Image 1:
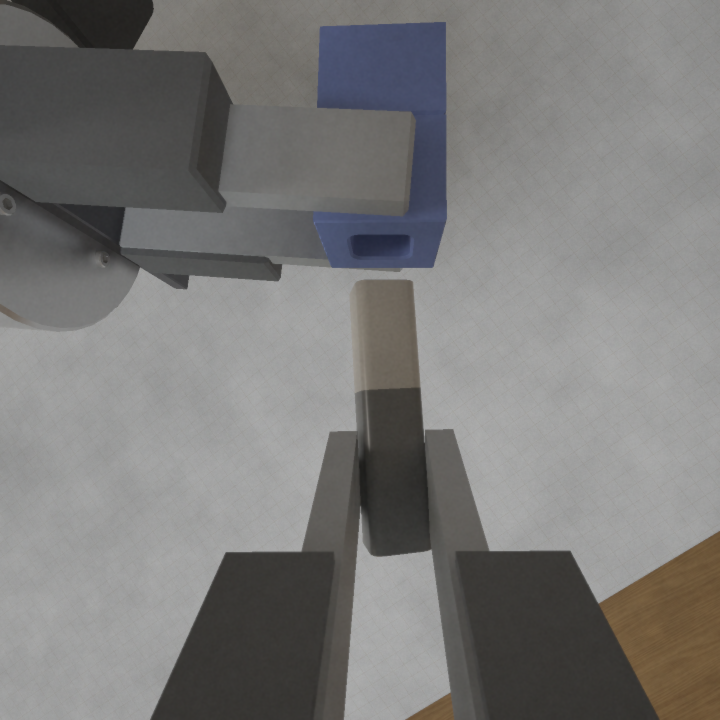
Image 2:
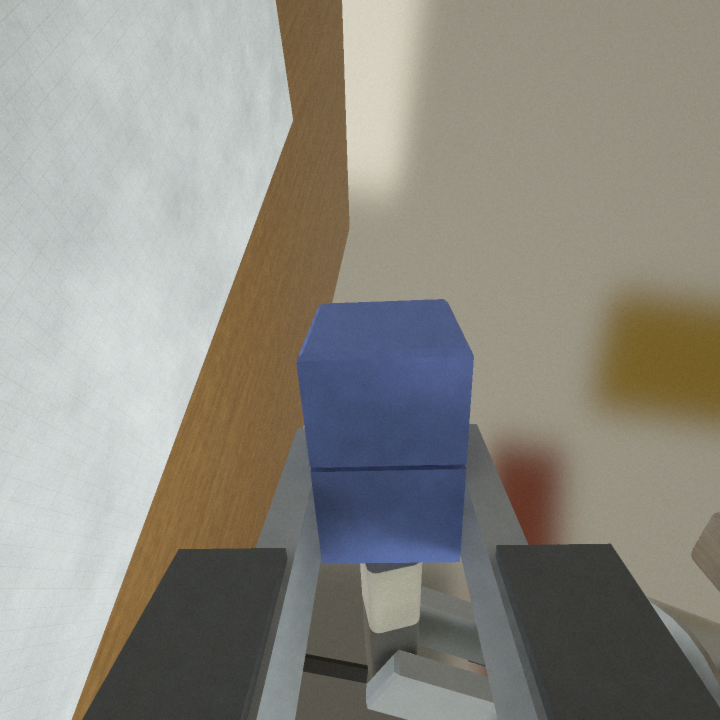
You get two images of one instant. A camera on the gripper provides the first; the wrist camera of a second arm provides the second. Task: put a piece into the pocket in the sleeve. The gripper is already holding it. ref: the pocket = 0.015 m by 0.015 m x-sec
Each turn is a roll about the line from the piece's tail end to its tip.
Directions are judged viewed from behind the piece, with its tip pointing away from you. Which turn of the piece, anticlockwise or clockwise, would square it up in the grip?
Anticlockwise
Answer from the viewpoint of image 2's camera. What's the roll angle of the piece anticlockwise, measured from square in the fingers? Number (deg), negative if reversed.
14
